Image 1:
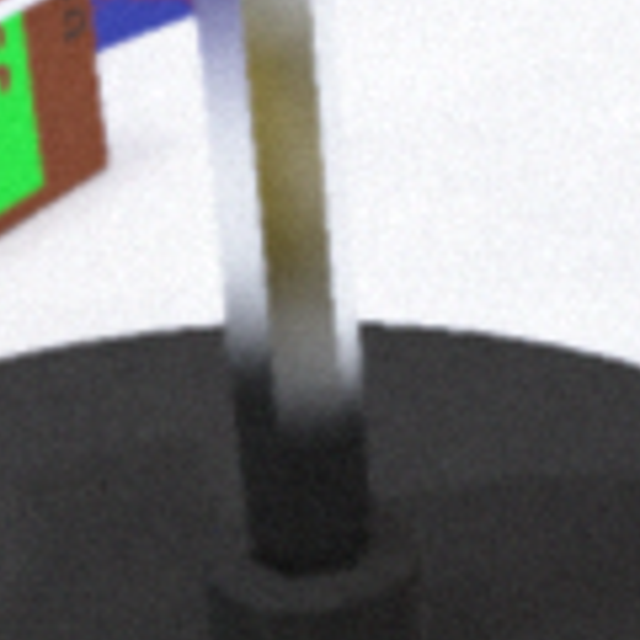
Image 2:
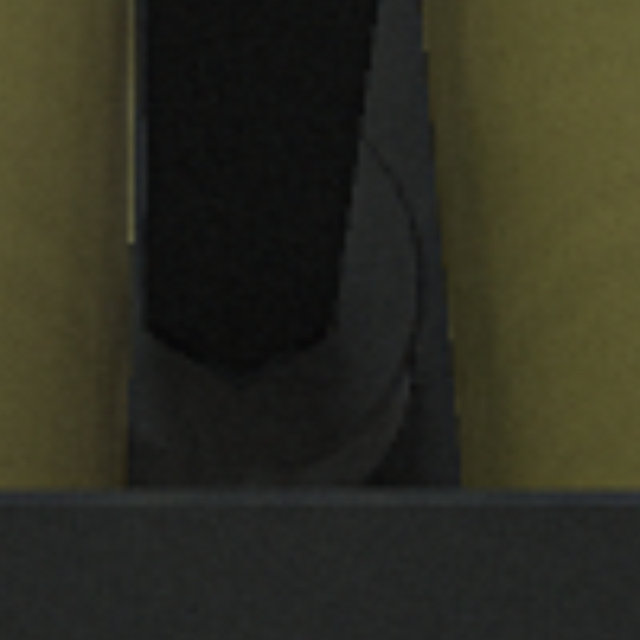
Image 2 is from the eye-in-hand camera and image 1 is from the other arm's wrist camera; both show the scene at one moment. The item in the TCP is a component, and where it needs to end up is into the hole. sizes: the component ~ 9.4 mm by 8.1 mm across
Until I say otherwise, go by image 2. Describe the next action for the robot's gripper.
It's lined up and straight, so guide it straight in.
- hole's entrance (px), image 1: (310, 545)
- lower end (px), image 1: (310, 533)
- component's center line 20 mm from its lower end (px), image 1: (288, 286)
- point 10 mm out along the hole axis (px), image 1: (300, 427)
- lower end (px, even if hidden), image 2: (240, 266)
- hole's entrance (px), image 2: (240, 272)
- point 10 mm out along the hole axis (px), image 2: (242, 204)
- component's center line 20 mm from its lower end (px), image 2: (249, 120)
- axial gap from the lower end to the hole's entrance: 1.1 mm
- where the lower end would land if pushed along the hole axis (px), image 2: (240, 273)
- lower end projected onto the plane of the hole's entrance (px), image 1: (311, 545)
